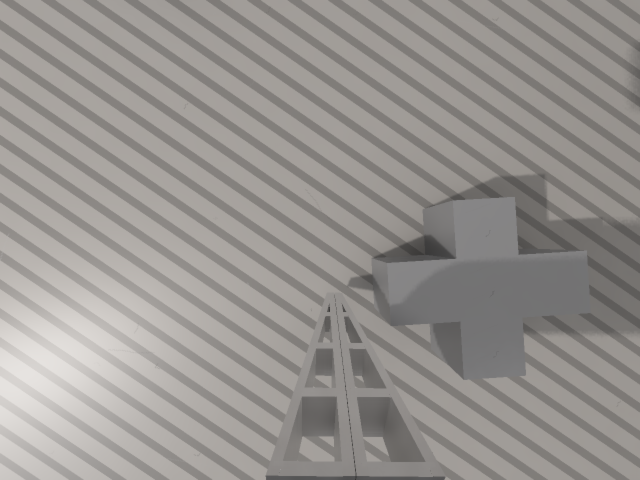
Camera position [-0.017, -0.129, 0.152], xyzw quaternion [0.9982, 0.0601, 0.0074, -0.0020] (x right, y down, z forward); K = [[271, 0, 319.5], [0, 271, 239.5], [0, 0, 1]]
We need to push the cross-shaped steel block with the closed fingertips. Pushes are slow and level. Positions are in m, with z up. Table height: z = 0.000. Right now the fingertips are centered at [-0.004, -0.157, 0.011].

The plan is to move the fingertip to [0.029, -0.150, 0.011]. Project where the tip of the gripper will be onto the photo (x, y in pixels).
[398, 290]

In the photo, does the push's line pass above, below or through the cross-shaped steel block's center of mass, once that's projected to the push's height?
Through it

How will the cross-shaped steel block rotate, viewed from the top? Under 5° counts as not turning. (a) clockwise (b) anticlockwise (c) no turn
c
